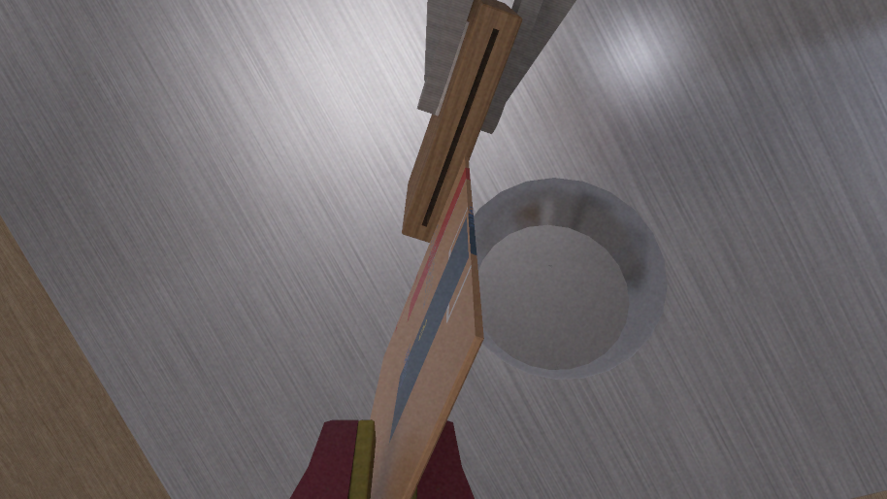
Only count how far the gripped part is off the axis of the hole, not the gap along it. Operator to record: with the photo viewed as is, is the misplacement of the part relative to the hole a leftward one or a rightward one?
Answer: Leftward

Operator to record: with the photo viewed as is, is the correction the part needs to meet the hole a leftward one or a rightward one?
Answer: Rightward

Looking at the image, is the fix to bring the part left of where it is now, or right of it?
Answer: The fix is to bring it right.

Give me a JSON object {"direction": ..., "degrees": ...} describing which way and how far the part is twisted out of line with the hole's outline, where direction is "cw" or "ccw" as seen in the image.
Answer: {"direction": "cw", "degrees": 2}

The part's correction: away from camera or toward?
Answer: Toward the camera.

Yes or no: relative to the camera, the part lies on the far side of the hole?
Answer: Yes

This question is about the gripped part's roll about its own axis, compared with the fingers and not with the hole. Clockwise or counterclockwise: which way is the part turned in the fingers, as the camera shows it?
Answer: clockwise

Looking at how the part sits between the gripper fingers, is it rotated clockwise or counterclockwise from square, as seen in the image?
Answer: Clockwise

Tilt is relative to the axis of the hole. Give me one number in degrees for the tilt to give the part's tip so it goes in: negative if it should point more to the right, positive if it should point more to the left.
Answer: +2°

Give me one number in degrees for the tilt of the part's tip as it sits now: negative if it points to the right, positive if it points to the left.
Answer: -2°

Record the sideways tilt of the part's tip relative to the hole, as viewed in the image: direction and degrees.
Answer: Right, 2°

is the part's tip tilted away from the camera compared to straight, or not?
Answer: yes

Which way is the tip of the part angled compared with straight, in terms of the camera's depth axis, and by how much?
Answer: Away from the camera, 6°

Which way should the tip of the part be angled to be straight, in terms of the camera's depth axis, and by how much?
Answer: Toward the camera, 6°
